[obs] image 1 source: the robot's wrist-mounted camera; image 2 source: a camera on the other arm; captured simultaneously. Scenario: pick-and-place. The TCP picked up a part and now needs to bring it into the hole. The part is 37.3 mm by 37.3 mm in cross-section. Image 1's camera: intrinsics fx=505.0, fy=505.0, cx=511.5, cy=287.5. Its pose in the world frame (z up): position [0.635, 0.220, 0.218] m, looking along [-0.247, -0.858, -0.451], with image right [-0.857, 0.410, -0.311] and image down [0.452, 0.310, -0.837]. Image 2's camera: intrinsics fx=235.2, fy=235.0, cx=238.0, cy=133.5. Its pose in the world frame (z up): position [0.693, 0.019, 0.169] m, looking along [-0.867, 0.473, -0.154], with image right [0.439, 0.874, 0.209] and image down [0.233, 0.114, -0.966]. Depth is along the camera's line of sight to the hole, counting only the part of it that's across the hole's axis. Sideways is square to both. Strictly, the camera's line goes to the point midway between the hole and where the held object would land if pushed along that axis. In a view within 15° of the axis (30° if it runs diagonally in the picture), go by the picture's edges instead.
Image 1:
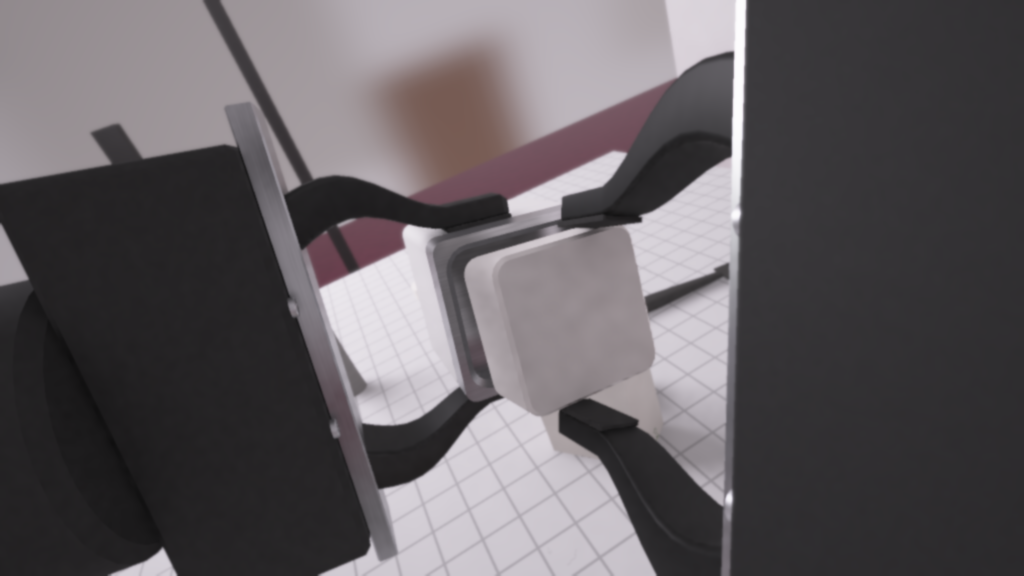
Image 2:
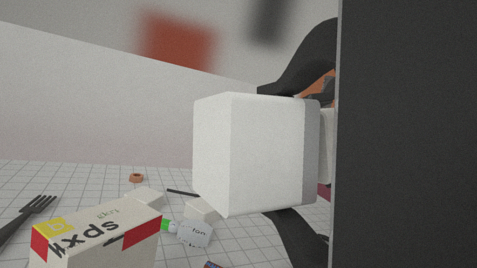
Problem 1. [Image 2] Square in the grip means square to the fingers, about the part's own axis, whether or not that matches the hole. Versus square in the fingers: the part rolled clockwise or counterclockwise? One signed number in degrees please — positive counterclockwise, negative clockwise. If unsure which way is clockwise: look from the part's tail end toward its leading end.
16
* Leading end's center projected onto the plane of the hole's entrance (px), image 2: (285, 146)
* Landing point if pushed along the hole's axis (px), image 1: (527, 302)
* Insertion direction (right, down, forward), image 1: [-0.37, -0.21, 0.90]
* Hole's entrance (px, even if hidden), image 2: (285, 147)
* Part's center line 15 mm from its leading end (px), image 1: (570, 315)
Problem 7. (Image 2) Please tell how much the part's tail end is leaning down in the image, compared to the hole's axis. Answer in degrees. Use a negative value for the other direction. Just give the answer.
-10
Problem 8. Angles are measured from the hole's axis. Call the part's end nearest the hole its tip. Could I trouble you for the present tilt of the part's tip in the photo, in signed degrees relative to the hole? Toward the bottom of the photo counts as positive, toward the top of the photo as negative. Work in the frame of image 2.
+10°
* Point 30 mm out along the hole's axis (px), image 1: (582, 335)
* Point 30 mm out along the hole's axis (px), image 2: (325, 146)
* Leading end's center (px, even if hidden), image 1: (541, 310)
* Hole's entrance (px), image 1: (529, 303)
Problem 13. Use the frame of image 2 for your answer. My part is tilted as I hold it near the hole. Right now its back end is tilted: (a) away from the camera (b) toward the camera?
a
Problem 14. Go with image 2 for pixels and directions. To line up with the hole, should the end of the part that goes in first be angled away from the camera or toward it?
away
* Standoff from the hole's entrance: 9.5 mm
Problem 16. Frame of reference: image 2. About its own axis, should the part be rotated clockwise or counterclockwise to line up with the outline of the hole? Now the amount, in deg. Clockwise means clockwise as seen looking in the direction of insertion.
0°
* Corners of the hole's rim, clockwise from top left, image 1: (448, 255), (579, 220), (597, 344), (479, 387)
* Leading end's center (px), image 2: (299, 146)
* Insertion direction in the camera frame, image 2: [-0.89, -0.01, -0.45]
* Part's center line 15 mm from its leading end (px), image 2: (317, 141)
